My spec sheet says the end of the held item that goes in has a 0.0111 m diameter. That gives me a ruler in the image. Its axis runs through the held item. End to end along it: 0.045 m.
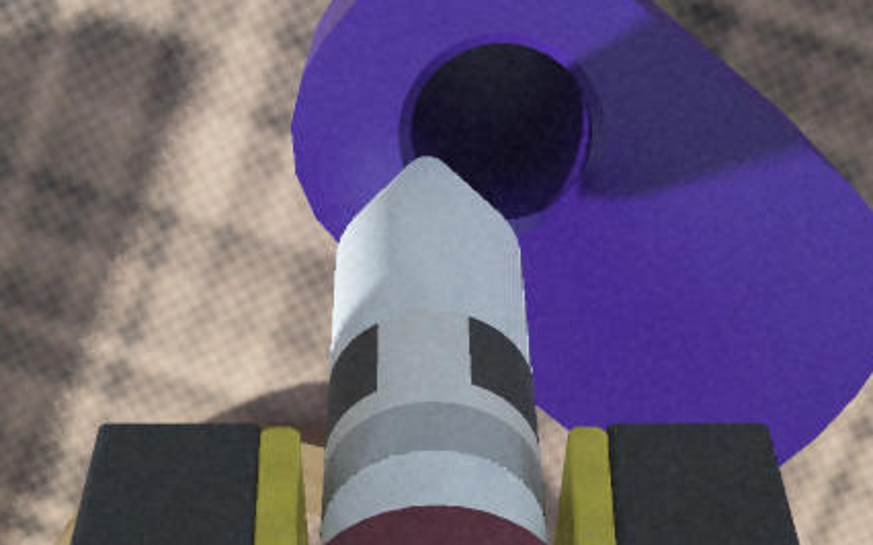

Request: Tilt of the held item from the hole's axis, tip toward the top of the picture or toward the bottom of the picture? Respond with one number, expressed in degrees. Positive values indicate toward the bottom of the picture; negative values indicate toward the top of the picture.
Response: -19

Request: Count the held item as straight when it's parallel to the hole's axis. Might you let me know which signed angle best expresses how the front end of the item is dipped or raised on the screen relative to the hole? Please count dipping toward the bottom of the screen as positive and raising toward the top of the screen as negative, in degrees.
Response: -19°

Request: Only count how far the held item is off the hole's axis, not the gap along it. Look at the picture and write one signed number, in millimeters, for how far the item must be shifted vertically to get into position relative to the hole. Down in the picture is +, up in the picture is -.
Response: -2.5 mm

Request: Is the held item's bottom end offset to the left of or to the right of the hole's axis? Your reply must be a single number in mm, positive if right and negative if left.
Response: -4.9

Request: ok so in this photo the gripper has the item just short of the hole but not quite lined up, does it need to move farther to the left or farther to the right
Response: farther to the right

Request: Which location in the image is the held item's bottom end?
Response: [427, 174]

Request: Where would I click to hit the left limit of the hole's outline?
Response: [410, 135]

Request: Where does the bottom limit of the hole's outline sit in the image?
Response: [501, 223]

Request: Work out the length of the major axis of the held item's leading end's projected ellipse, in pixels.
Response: 43 px

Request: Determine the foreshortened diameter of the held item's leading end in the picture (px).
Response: 36 px

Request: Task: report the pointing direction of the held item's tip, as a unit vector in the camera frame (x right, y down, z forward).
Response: [0.00, -0.51, 0.86]

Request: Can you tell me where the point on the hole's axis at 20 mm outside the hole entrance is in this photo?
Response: [519, 216]

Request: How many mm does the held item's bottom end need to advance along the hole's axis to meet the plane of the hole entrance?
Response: Unclear from nearly end-on: about 0 to 12 mm. A side view would settle it.

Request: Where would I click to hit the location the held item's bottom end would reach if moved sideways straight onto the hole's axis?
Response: [502, 137]

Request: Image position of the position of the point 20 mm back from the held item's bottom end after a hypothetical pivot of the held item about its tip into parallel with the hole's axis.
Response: [430, 263]

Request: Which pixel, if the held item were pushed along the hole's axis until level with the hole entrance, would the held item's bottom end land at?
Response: [427, 172]
